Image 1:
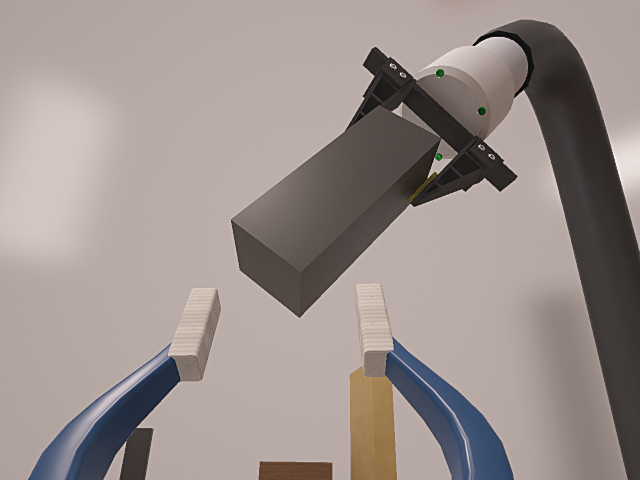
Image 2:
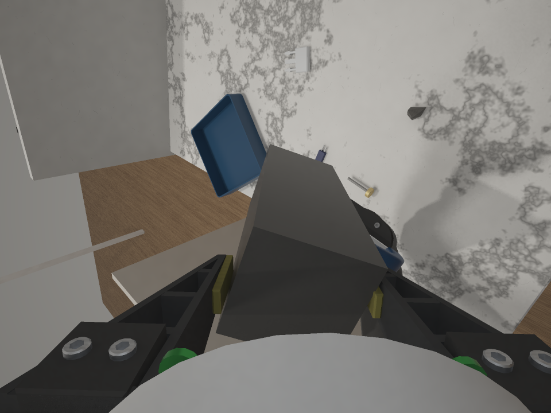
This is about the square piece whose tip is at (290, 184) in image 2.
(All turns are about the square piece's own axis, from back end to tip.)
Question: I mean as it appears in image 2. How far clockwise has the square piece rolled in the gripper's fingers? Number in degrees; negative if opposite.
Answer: 18
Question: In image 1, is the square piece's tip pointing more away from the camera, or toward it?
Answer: Toward
